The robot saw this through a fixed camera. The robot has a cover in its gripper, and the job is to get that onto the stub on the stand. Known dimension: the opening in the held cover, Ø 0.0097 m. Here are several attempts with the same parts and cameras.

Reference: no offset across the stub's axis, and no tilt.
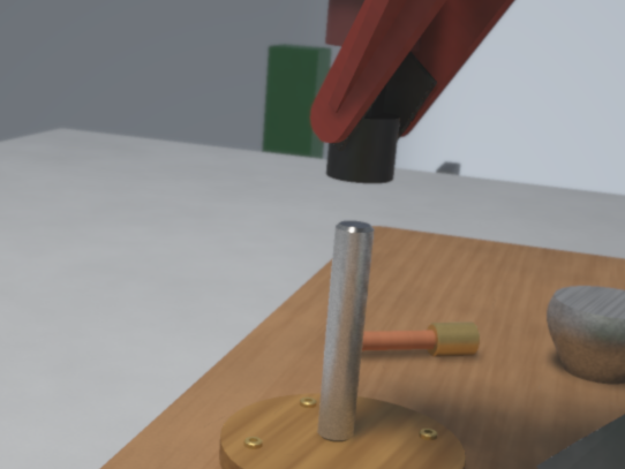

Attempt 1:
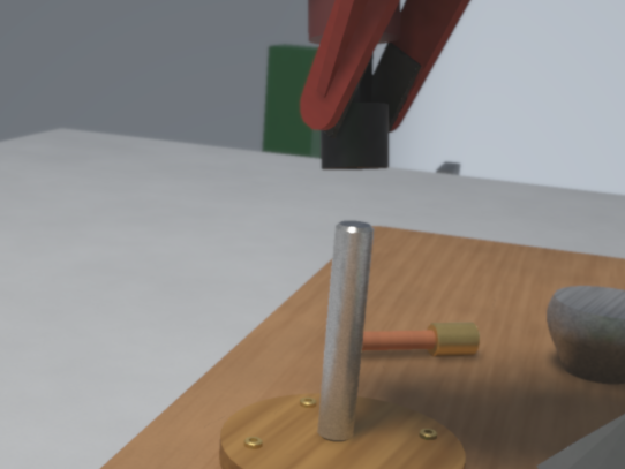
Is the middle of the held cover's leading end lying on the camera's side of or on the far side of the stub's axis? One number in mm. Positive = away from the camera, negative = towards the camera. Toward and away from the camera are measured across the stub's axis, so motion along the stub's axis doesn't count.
1
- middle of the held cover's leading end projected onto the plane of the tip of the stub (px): [349, 223]

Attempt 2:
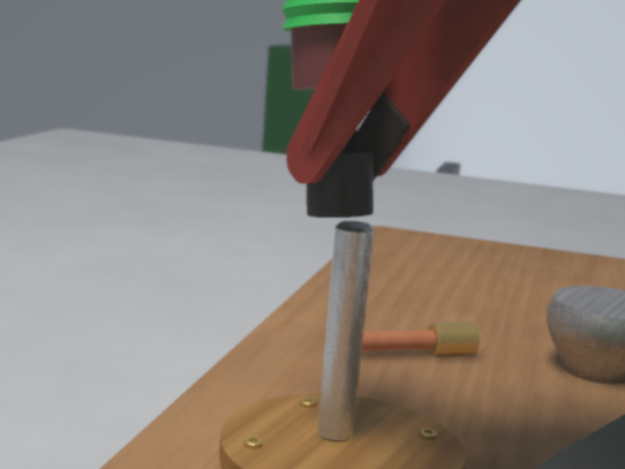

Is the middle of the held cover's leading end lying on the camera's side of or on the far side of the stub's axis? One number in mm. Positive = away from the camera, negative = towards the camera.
1
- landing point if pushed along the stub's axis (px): [339, 222]

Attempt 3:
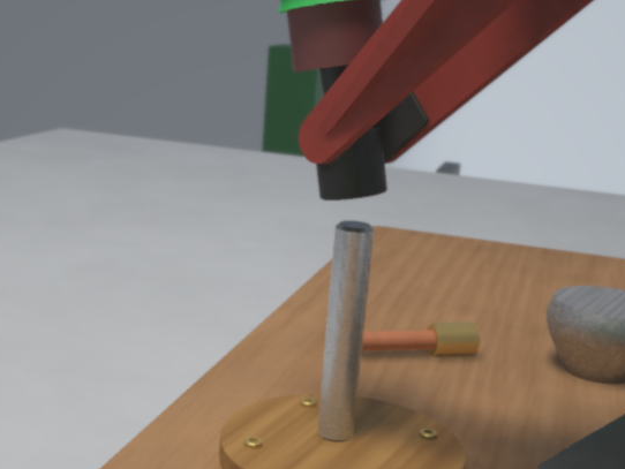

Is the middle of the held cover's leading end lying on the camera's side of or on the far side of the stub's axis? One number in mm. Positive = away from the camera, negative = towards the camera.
-1
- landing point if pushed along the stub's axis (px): [350, 224]

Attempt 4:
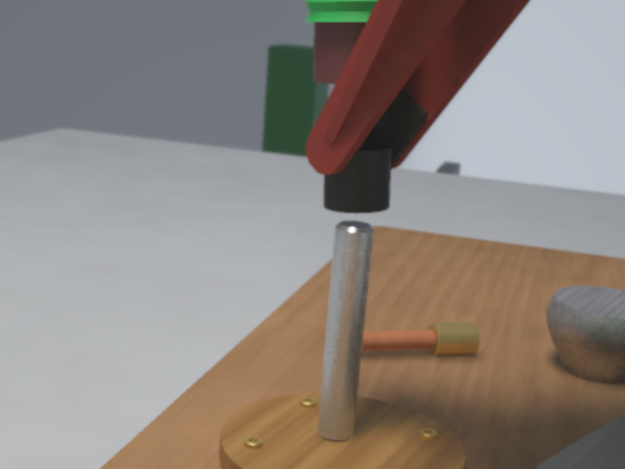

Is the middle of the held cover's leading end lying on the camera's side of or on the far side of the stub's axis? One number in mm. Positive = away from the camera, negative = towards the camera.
4
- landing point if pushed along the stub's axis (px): [355, 220]

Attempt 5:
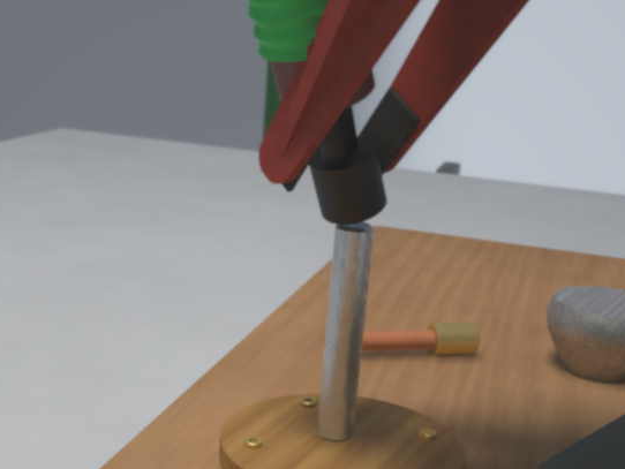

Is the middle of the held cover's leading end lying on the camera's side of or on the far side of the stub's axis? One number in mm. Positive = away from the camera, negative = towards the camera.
2
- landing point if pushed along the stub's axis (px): [352, 222]

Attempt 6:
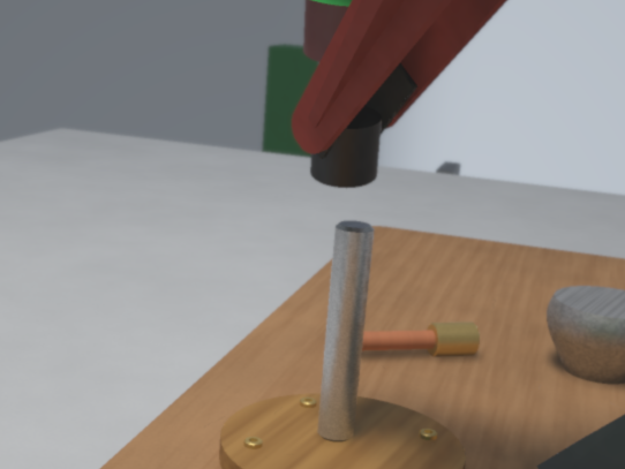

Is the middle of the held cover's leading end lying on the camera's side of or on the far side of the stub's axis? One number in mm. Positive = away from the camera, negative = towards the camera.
3
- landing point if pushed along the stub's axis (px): [339, 219]

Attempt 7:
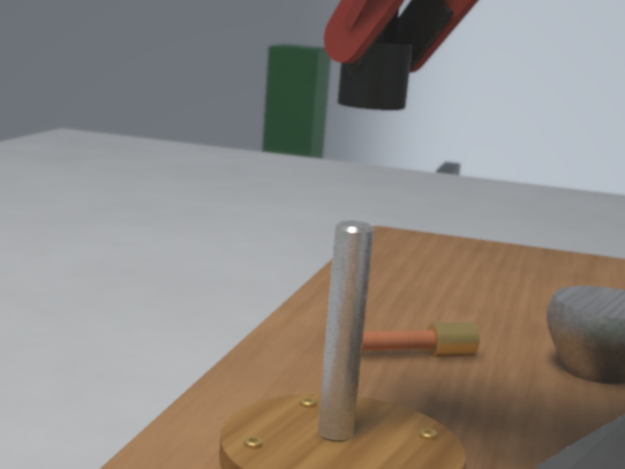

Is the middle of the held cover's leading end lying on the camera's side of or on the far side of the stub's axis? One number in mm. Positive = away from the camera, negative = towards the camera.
4
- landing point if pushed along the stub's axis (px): [360, 221]
